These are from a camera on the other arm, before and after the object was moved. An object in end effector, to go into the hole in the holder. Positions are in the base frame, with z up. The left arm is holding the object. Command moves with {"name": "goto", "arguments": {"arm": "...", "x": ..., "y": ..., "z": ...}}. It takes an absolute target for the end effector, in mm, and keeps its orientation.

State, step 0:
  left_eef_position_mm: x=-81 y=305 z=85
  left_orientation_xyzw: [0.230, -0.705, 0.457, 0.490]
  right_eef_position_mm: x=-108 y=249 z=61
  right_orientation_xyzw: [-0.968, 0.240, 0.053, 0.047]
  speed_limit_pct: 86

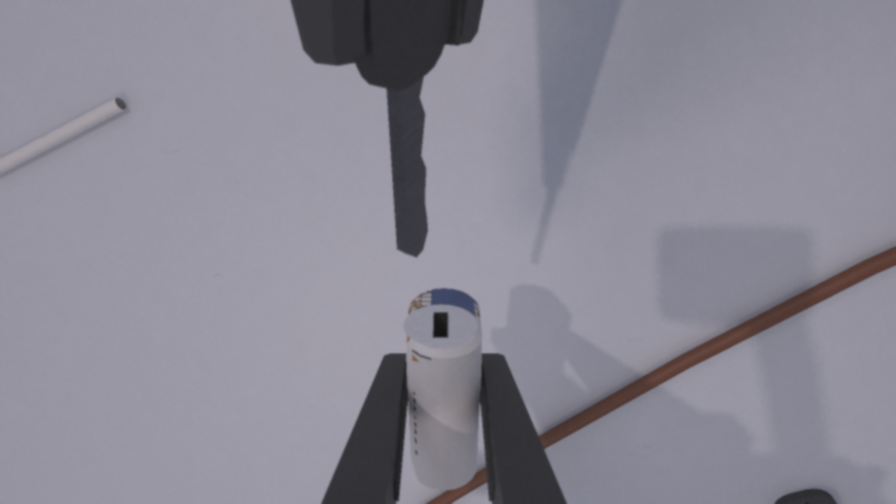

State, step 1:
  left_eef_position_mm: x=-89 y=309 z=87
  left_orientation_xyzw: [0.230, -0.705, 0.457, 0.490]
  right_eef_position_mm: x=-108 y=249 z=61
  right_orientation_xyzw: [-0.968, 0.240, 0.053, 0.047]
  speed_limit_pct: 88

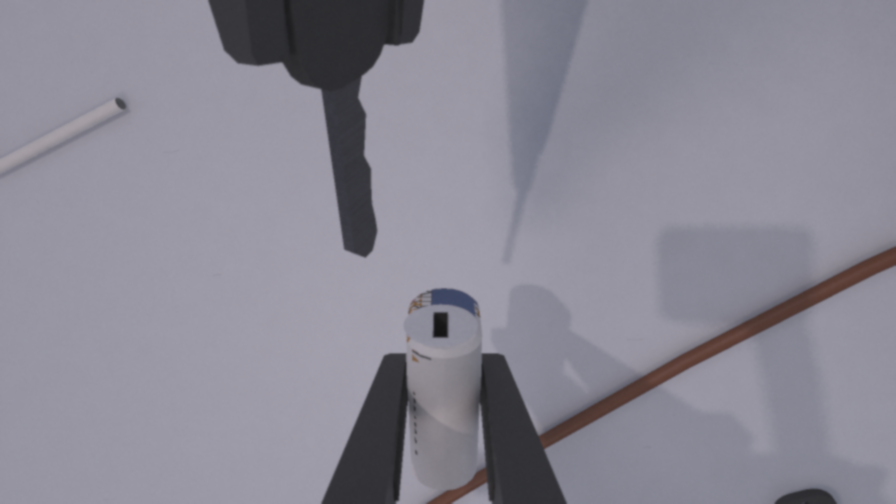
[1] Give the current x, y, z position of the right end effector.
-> x=-108 y=249 z=61
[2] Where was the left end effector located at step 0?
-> x=-81 y=305 z=85
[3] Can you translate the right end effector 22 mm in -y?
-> {"name": "goto", "arguments": {"arm": "right", "x": -108, "y": 227, "z": 61}}
